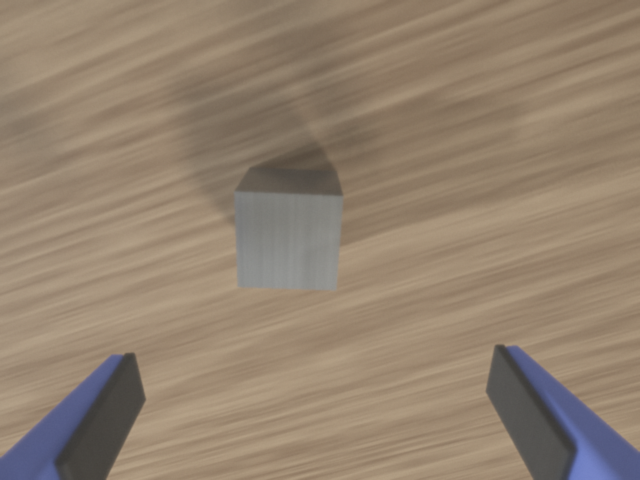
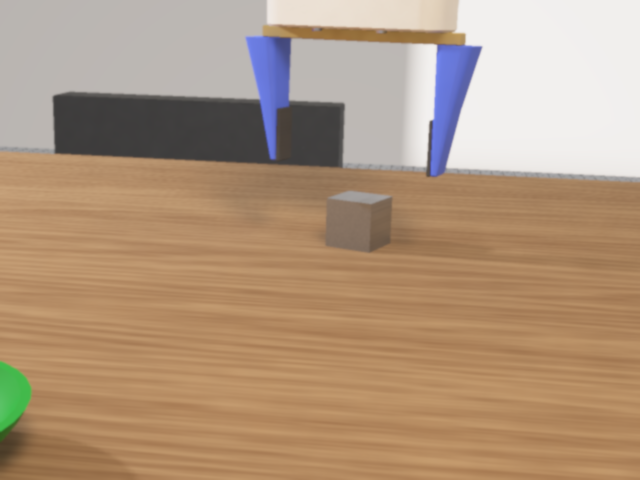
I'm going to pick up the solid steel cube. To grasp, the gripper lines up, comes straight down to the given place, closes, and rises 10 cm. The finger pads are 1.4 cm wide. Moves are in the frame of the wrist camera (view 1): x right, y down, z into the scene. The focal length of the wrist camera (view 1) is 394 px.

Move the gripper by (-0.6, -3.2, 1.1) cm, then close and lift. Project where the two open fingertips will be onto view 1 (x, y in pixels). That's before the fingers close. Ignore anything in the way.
(137, 236) and (448, 230)

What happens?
It's held firmly, and lifts cleanly.
